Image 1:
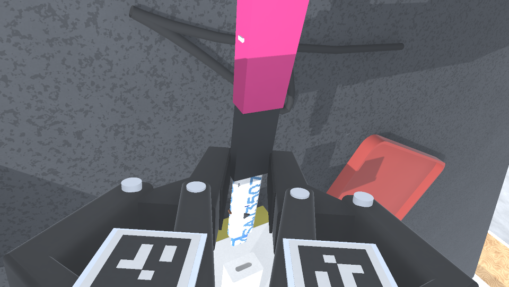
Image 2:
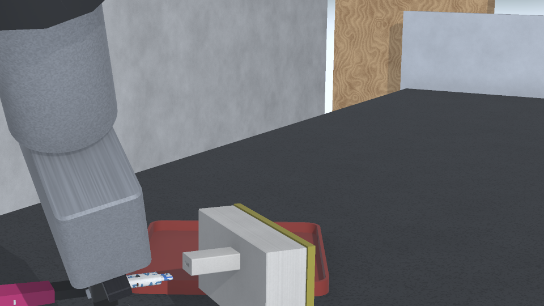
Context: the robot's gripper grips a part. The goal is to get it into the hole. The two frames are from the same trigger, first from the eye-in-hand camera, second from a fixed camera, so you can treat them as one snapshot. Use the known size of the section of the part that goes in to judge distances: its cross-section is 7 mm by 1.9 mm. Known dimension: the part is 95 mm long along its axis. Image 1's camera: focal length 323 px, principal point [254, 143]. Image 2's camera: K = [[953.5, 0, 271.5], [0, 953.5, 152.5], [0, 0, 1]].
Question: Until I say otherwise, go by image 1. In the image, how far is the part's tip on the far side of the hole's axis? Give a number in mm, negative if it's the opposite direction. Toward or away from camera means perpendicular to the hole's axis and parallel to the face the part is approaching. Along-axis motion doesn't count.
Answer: 4.4
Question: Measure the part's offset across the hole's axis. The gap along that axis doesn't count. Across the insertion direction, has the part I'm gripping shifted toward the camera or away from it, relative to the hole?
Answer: It has shifted away from the camera.
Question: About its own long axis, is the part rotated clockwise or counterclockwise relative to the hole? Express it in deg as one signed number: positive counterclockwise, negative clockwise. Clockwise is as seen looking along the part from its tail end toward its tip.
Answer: -3
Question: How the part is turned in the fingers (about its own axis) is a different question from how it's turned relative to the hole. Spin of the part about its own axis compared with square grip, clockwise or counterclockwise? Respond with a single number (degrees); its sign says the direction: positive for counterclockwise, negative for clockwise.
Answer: 29
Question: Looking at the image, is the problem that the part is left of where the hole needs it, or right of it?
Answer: It's left of it.
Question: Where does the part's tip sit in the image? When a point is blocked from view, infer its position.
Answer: [238, 242]
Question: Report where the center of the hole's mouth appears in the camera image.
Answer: [243, 266]
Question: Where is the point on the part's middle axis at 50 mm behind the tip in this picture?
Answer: [252, 142]
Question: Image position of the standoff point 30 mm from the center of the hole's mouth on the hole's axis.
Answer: [251, 217]
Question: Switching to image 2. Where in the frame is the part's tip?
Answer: [170, 276]
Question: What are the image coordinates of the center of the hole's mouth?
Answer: [186, 264]
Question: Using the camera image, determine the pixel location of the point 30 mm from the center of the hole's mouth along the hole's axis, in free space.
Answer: [133, 270]
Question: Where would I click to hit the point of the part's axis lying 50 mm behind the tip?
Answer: [78, 288]
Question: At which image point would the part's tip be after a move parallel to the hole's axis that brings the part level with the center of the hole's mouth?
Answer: [187, 274]
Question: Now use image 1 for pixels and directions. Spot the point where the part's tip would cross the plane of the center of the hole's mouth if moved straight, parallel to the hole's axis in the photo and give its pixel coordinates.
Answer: [236, 256]
